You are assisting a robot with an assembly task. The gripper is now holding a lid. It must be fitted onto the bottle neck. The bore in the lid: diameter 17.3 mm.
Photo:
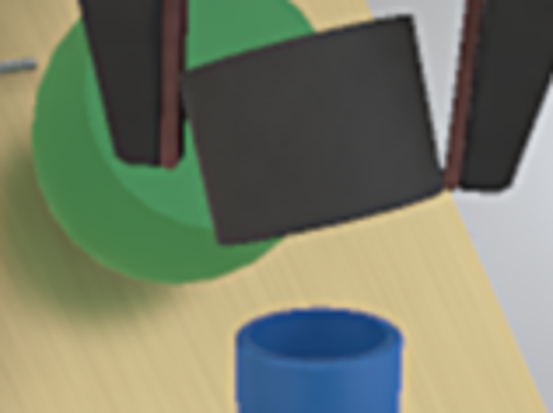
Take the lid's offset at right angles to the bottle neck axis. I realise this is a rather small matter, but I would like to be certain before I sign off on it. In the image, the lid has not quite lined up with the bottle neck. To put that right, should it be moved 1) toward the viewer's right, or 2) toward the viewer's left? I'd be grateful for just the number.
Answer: 2

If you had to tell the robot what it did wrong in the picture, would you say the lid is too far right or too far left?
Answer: I'd say it's too far right.

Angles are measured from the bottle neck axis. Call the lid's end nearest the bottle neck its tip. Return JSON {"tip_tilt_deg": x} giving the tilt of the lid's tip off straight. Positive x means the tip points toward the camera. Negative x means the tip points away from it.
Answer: {"tip_tilt_deg": 11}

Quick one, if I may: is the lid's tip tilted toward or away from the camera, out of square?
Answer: Toward

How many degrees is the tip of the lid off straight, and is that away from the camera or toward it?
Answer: 11°, toward the camera

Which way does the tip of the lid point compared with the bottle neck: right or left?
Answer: Right

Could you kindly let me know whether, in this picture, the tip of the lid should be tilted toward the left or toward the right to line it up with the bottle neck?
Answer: The tip should be tilted toward the left.

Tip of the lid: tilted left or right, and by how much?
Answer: Right by 12°

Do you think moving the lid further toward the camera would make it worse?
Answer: No

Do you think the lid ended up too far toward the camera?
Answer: No

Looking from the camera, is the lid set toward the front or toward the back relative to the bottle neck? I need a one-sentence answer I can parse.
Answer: It is set toward the back.
